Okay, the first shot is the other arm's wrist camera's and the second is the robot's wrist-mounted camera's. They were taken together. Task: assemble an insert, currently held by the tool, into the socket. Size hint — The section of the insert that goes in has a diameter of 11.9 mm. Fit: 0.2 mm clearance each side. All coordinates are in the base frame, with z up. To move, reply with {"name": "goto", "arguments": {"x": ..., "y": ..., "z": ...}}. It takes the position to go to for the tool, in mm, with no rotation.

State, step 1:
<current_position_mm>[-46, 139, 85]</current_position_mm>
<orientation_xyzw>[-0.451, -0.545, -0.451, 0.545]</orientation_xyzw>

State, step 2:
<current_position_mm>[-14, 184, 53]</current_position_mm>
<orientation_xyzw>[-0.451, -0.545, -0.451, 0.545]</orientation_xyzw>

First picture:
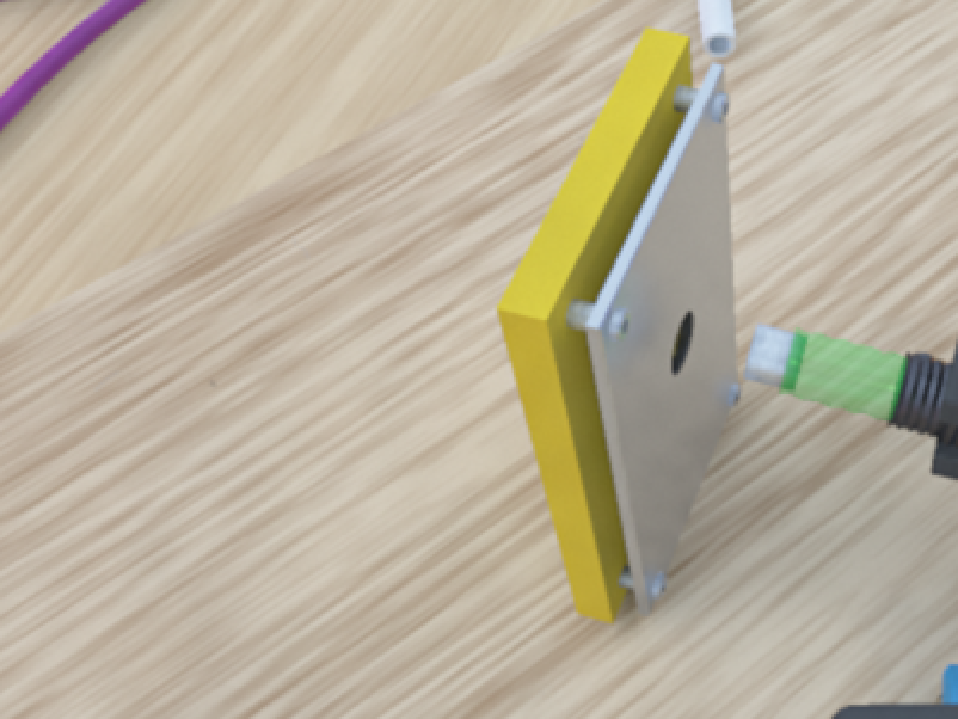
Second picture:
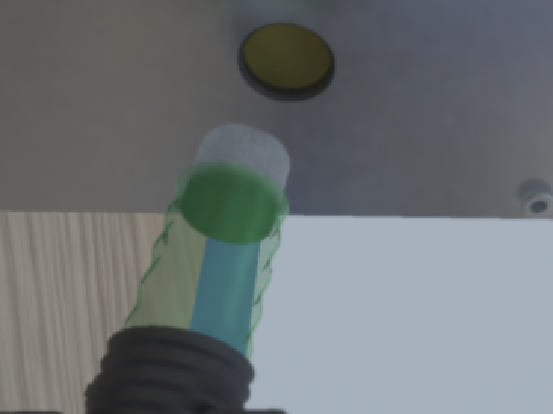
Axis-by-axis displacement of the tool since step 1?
[32, 45, -32]
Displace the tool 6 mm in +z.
{"name": "goto", "arguments": {"x": -14, "y": 184, "z": 59}}
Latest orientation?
[-0.451, -0.545, -0.451, 0.545]
